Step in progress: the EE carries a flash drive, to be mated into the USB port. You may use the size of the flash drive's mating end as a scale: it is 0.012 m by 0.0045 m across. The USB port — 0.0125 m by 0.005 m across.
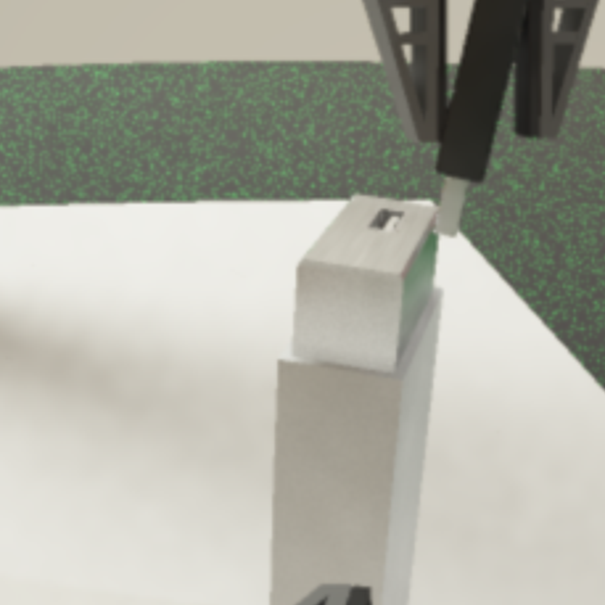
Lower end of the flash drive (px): (446, 226)
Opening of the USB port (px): (386, 219)
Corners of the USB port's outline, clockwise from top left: (381, 208), (405, 212), (392, 231), (367, 227)
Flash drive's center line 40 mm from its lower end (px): (493, 29)
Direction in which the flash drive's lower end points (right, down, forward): [-0.22, 0.88, 0.41]
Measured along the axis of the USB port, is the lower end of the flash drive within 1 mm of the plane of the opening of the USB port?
Yes
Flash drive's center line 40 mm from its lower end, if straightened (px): (469, 24)
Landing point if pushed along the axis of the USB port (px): (446, 227)
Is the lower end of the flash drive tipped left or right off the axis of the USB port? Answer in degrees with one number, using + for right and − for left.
-6
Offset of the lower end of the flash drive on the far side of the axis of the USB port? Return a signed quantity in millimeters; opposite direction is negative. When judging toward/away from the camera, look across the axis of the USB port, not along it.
-1.2
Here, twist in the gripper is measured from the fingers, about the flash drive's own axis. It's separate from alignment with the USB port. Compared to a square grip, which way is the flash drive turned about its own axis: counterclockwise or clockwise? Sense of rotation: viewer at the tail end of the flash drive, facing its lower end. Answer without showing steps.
Clockwise
